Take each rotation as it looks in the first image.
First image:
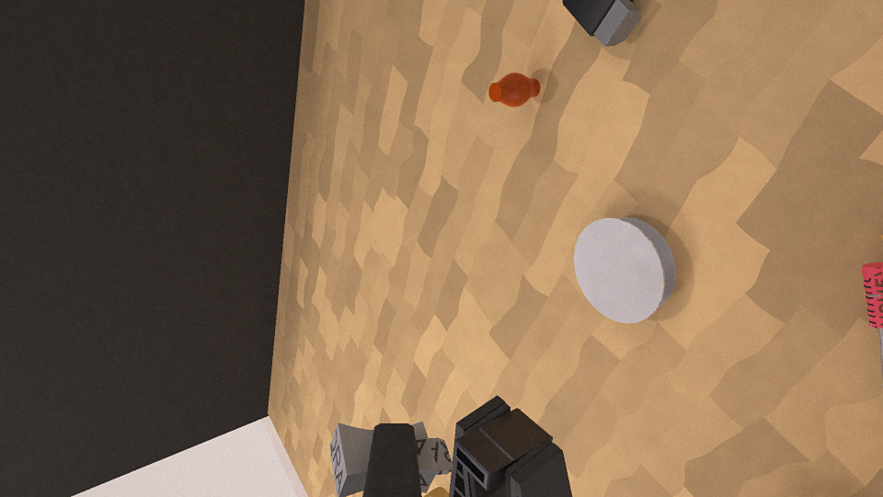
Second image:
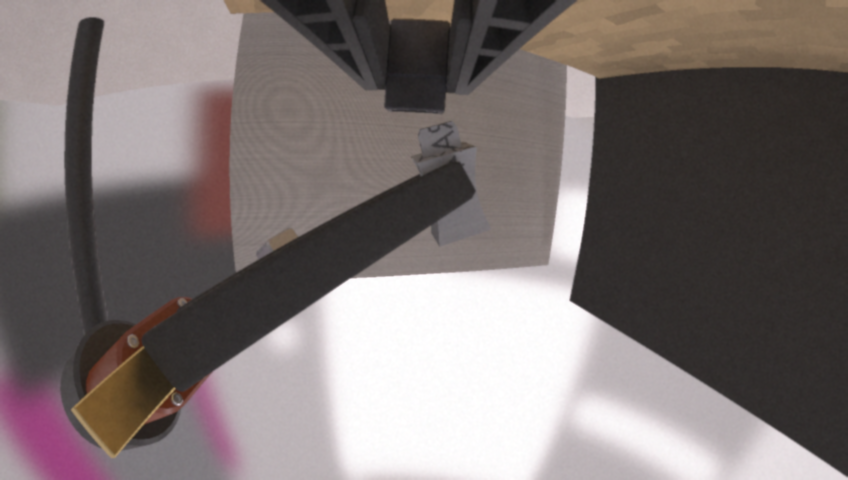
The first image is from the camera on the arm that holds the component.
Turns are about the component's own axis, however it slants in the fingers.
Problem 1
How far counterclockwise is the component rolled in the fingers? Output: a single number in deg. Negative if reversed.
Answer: -10
